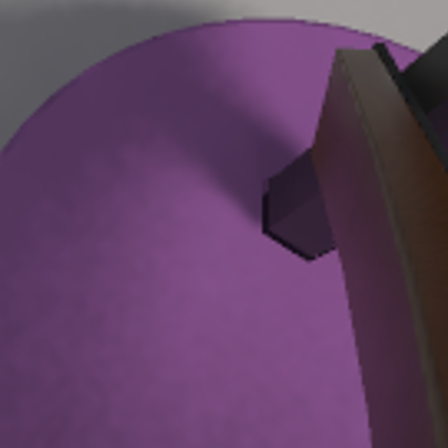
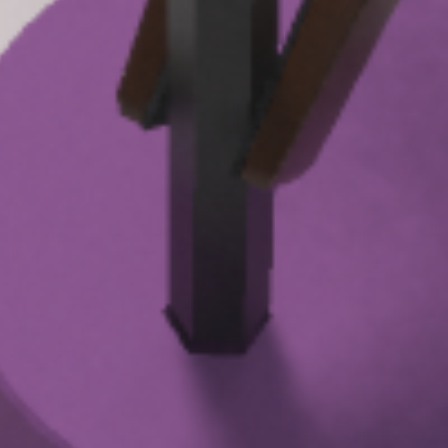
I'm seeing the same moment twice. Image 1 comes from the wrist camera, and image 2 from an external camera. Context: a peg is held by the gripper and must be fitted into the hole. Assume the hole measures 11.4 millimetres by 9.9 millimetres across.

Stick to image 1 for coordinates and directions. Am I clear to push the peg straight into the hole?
Yes. It's lined up and straight, so push it straight in.
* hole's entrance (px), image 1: (307, 210)
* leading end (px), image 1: (310, 209)
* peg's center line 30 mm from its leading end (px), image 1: (412, 137)
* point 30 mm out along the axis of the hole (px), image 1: (407, 139)
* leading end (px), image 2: (219, 304)
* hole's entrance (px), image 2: (217, 313)
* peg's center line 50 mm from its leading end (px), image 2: (223, 26)
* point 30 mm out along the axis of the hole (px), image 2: (219, 152)
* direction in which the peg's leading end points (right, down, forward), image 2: [-0.02, 0.41, 0.91]
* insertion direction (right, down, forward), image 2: [-0.02, 0.41, 0.91]
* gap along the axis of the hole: 1.5 mm
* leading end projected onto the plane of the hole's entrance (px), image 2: (219, 312)
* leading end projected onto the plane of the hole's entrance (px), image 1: (306, 212)
